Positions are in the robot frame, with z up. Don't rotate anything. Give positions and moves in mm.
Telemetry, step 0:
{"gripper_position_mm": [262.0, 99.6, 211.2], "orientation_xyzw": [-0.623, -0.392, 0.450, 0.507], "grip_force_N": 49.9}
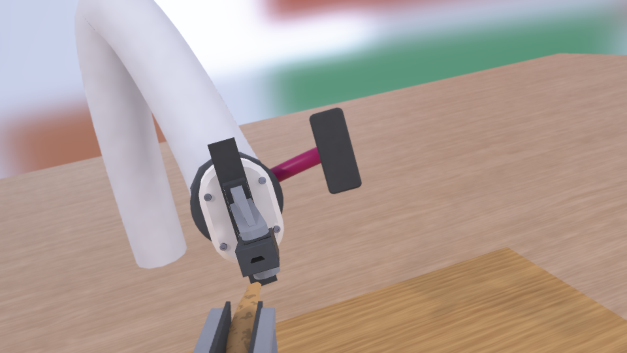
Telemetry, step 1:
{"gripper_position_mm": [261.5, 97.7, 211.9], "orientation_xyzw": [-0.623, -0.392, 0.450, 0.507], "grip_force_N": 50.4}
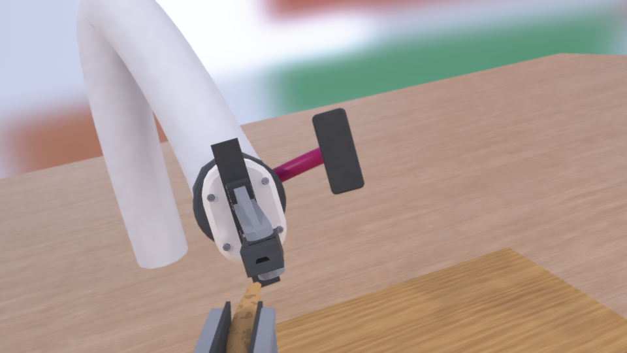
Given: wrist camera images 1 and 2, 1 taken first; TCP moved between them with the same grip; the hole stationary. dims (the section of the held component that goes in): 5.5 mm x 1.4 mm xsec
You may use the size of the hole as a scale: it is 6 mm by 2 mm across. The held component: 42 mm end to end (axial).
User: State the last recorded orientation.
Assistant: [-0.623, -0.392, 0.450, 0.507]
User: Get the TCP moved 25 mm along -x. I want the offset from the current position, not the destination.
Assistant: [-25.0, 0.0, 0.0]
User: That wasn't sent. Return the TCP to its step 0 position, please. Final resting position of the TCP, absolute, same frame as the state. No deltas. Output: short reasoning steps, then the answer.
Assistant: Now at [261.5, 97.7, 211.9]
Move by [0.5, 1.9, -0.7]
x: 261.5 + 0.5 = 262.0
y: 97.7 + 1.9 = 99.6
z: 211.9 - 0.7 = 211.2
Answer: [262.0, 99.6, 211.2]
